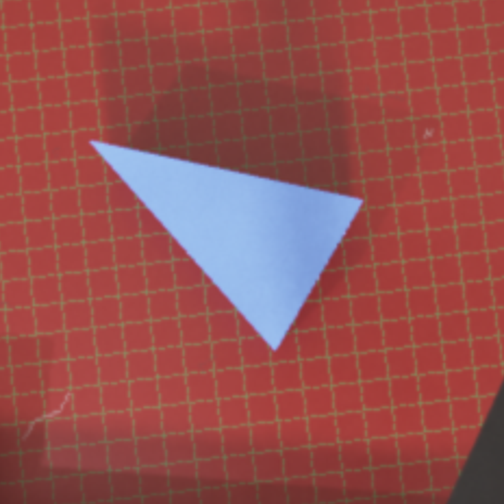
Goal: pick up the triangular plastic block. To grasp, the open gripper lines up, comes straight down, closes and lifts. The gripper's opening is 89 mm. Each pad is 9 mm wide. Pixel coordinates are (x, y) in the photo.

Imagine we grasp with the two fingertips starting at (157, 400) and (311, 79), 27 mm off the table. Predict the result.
The fingers miss it, and close on air.
